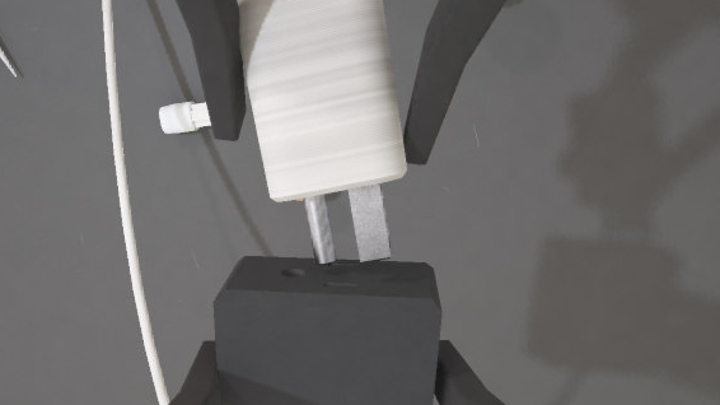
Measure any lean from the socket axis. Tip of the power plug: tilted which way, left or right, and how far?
12° to the right
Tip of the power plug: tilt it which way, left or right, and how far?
12° to the left
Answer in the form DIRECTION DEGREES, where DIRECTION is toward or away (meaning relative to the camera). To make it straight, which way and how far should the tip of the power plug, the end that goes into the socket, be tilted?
away 9
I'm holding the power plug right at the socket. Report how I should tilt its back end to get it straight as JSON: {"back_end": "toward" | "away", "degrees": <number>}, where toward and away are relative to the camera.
{"back_end": "toward", "degrees": 9}
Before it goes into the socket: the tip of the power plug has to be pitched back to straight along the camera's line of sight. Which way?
Away from the lens
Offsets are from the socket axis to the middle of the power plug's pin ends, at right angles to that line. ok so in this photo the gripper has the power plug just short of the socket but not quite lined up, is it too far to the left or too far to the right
too far to the right
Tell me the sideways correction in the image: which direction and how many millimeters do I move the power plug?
Left, 7.4 mm
